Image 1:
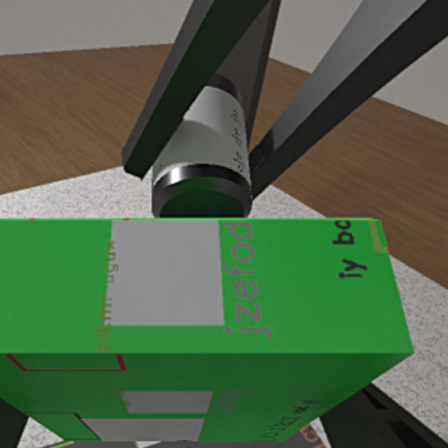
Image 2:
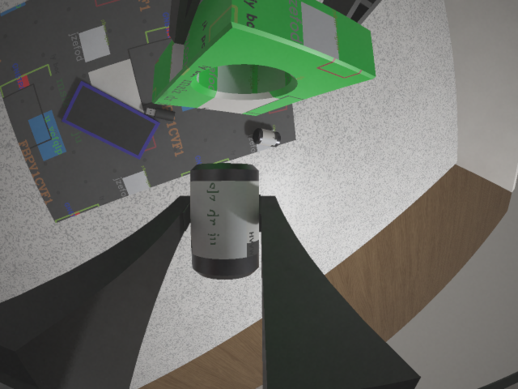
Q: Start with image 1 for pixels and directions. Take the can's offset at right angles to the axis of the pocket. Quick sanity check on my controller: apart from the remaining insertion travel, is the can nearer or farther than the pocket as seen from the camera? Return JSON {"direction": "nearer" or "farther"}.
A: {"direction": "farther"}

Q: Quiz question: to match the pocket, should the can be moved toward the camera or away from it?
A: Toward it

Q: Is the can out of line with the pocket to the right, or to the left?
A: right
